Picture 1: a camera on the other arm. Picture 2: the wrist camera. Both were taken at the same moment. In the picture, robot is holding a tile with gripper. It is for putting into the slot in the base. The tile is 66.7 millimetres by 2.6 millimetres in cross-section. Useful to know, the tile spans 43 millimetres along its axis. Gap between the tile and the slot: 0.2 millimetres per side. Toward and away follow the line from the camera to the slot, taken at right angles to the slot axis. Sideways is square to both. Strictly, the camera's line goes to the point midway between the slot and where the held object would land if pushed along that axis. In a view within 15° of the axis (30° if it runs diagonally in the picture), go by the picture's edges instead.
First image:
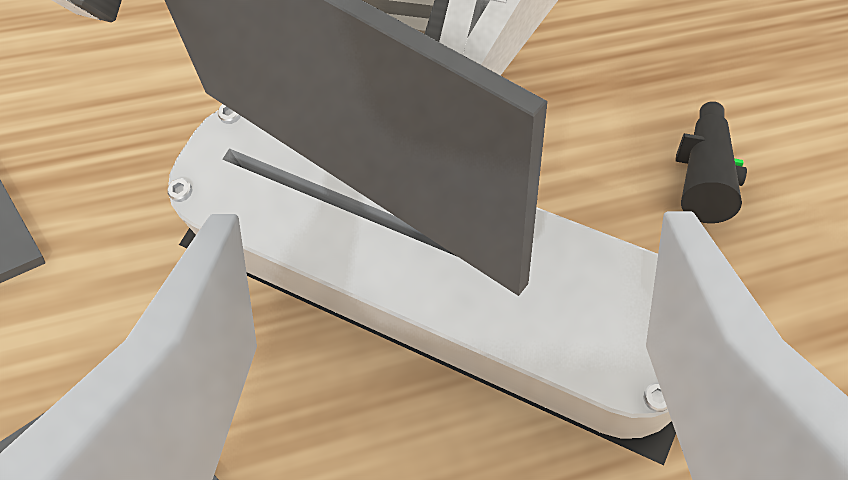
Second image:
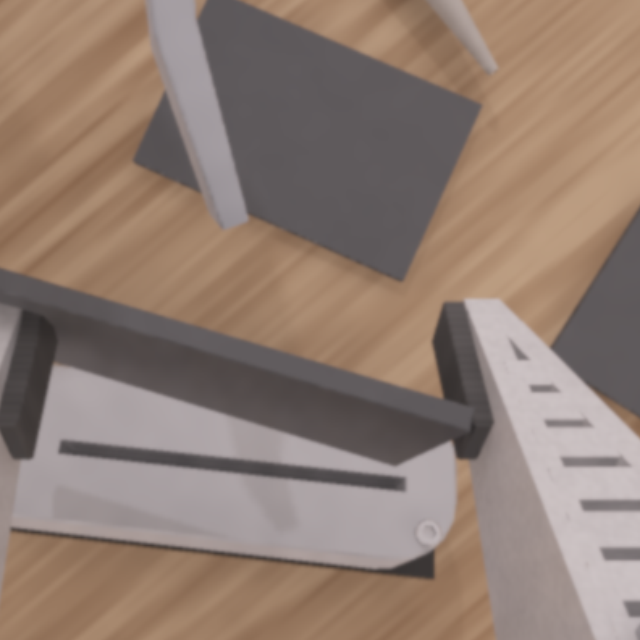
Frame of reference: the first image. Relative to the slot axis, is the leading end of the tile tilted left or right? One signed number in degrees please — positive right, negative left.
-6

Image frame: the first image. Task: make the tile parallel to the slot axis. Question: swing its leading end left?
no

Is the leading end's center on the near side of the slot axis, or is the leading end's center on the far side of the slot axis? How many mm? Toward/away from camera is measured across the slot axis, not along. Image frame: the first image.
8 mm to the near side

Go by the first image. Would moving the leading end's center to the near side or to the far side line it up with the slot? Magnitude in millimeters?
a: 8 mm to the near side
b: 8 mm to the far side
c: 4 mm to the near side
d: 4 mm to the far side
b

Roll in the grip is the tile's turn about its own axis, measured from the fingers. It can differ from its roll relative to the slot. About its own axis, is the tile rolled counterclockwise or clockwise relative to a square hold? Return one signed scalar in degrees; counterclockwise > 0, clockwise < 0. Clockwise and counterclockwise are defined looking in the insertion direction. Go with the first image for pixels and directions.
-17

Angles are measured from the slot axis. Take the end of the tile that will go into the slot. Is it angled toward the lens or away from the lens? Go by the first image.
Toward the lens

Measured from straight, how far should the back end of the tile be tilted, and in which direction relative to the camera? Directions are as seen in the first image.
4°, toward the camera

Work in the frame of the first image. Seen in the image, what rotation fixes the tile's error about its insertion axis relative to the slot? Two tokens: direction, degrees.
anticlockwise 11

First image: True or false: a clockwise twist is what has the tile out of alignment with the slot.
True
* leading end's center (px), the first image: x=354, y=181
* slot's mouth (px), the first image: x=366, y=211
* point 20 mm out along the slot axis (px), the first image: x=345, y=163
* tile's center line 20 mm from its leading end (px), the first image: x=335, y=103
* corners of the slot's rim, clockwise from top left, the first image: x=229, y=148, x=527, y=270, x=521, y=283, x=222, y=159
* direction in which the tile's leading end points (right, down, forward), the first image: [0.06, 0.49, 0.87]
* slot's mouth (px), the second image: x=231, y=465
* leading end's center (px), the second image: x=196, y=397
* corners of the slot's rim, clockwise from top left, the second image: x=61, y=439, x=406, y=477, x=405, y=492, x=58, y=453
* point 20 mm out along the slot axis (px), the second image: x=229, y=440
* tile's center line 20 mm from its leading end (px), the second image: x=184, y=372
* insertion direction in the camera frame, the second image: [0.00, 0.37, 0.93]
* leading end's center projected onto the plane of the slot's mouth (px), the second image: x=204, y=436
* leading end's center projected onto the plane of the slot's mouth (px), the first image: x=381, y=244

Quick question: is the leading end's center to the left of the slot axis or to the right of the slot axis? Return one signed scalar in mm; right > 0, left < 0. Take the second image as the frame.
-5
